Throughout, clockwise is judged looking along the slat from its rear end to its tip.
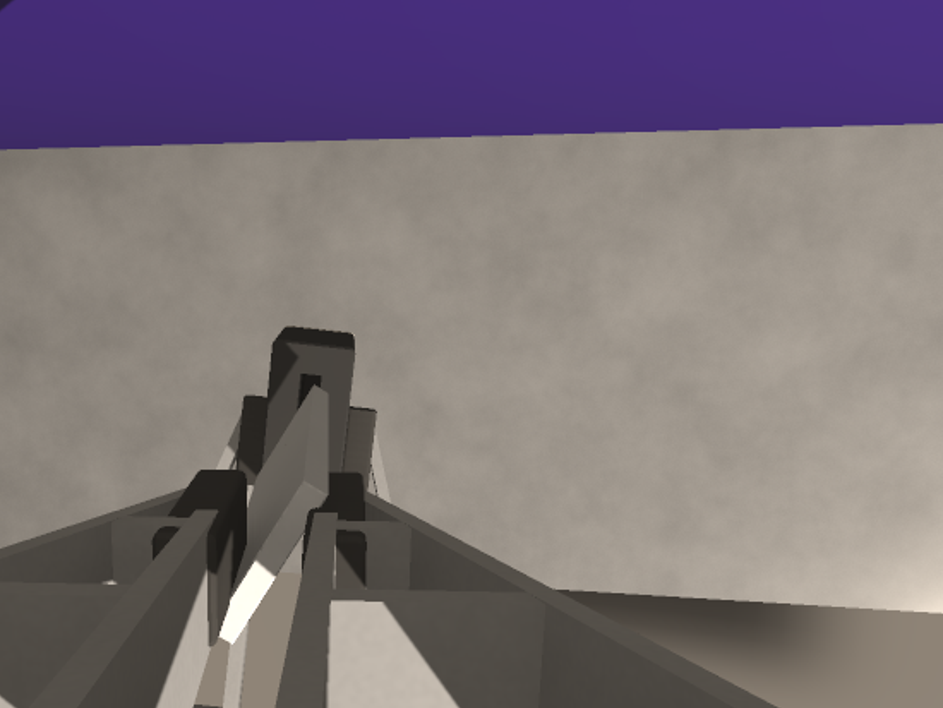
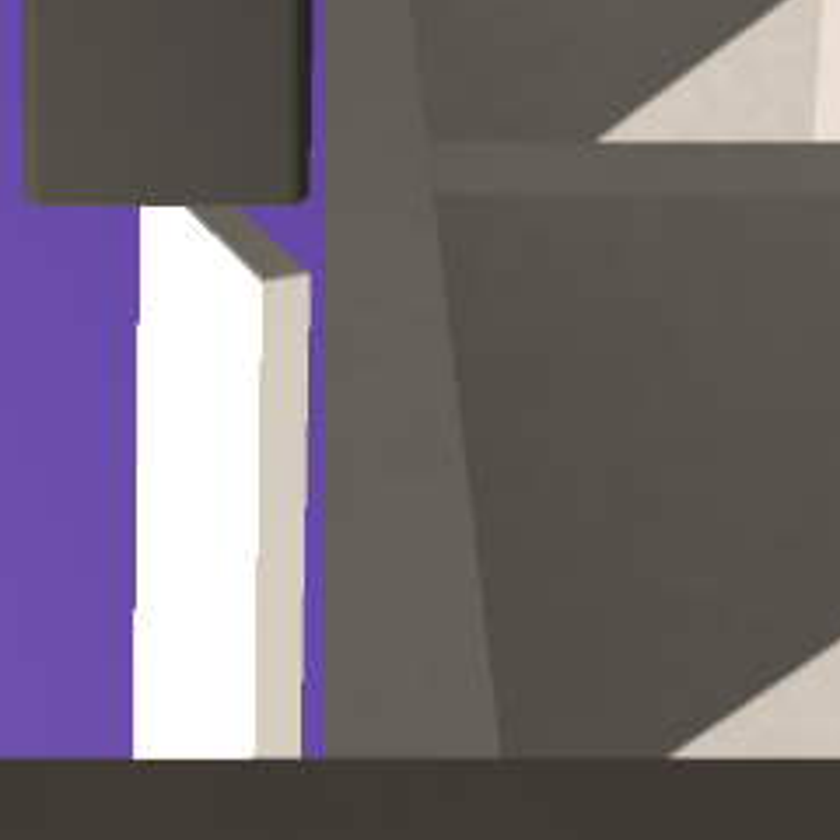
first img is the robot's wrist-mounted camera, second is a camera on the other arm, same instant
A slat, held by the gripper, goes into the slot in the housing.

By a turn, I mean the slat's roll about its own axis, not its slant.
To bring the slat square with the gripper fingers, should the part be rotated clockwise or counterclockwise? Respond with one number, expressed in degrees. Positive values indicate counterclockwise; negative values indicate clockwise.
31

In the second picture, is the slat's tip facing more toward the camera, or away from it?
toward
